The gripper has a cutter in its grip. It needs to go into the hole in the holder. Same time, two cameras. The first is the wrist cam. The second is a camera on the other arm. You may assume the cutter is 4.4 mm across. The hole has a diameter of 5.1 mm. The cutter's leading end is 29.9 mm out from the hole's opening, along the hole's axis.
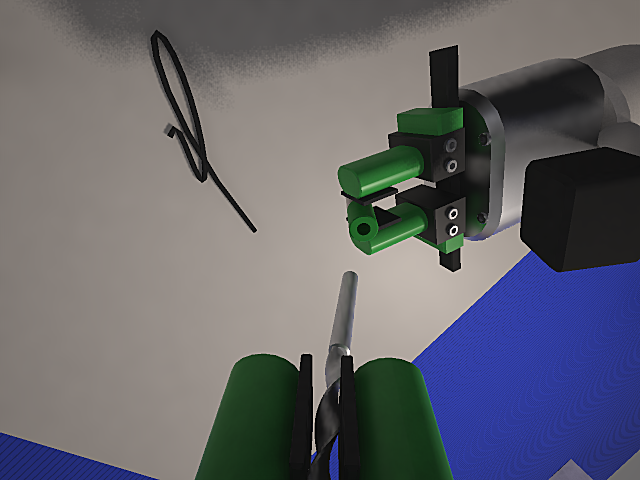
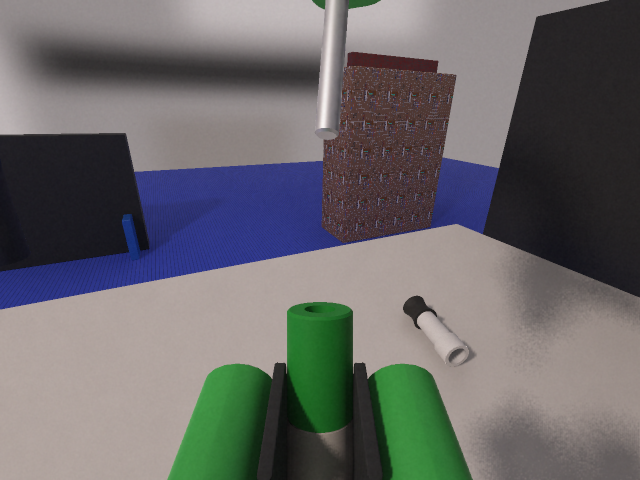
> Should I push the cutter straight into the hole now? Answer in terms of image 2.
Not yet. Tilt the cutter's back end 4° left and 7° toward the camera, pivoting on its leading end. Move the cutter 1.1 mm left and 6.2 mm toward the camera. Then slide it straight in.
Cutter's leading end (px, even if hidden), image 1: (350, 276)
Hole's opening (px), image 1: (363, 229)
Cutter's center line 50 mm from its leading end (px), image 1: (321, 467)
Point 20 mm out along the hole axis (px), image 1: (369, 258)
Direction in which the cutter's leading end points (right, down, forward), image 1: [0.17, -0.43, 0.89]
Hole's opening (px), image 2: (320, 308)
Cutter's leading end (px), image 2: (326, 135)
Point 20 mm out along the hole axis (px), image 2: (320, 185)
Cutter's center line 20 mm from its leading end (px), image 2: (334, 32)
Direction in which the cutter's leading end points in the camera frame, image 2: [-0.08, 0.99, -0.09]
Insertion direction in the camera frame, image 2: [0.00, 1.00, 0.02]
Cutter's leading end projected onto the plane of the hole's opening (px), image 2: (326, 300)
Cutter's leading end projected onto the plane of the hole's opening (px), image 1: (346, 229)
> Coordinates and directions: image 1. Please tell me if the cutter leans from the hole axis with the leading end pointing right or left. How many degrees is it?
Right, 7°
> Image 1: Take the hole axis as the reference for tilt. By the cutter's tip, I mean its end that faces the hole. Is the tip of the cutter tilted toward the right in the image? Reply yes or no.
yes
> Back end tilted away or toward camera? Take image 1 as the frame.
toward
